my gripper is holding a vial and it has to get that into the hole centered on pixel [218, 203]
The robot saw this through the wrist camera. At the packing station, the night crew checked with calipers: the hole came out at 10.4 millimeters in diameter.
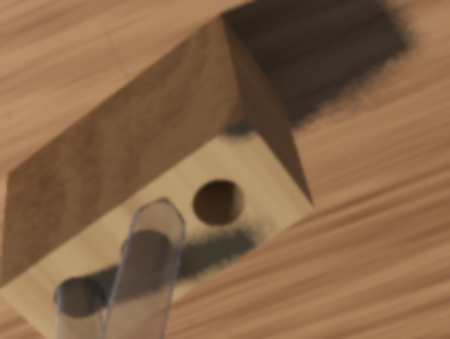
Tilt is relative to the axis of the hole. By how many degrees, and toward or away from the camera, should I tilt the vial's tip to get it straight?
2 degrees, toward the camera.

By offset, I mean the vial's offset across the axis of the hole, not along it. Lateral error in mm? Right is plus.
-9.8 mm

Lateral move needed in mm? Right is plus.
9.8 mm

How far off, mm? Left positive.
9.8 mm

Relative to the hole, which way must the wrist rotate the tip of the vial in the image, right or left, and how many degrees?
Left, 10 degrees

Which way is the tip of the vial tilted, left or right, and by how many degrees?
Right, 10 degrees

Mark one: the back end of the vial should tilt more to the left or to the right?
right

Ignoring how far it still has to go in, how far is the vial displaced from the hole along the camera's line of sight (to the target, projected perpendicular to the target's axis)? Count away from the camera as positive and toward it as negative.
-13.0 mm
